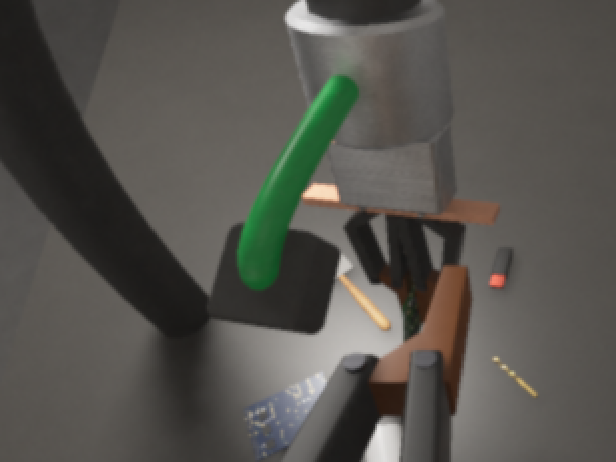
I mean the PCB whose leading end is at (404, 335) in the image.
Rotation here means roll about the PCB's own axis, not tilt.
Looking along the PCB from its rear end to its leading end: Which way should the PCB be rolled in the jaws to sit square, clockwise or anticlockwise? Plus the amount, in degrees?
Clockwise, 7 deg
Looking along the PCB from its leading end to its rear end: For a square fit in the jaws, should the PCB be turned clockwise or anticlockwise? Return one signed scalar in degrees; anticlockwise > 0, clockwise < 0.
7
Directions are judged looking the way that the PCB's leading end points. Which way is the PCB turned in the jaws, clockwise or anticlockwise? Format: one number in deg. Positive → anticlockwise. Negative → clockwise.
7
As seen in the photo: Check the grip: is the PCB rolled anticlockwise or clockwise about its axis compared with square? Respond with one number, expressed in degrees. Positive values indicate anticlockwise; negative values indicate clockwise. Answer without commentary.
-7
